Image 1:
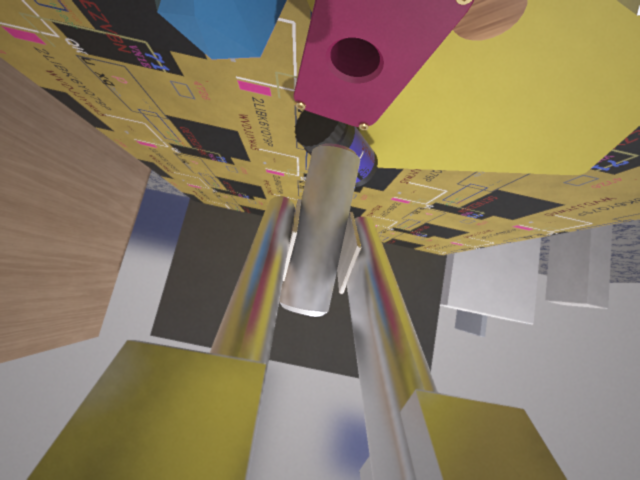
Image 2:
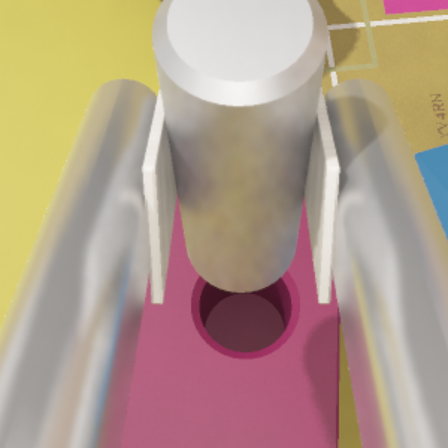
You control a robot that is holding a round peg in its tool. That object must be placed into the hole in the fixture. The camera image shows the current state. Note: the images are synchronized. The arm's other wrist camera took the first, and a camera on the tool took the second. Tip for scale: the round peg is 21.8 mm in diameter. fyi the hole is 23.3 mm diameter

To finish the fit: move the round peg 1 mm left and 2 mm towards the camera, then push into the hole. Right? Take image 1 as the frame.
No. Tilt the round peg's rear end 5° towards the camera, pivoting on its tip. Then make that move, and guide it straight in.
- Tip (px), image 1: (337, 152)
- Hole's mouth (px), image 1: (354, 62)
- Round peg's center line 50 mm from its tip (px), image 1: (312, 262)
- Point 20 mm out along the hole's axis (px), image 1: (345, 101)
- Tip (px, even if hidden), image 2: (241, 243)
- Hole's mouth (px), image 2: (245, 303)
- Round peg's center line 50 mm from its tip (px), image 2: (240, 110)
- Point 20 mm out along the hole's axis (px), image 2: (246, 282)
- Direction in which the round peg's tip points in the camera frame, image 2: [0.00, 0.47, 0.88]
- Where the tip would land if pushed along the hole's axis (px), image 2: (240, 297)
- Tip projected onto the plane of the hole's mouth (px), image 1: (355, 65)
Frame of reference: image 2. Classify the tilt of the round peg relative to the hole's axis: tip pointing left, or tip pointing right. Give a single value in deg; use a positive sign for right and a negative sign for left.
0
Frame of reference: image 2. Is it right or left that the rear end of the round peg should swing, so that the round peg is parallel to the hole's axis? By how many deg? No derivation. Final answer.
0°
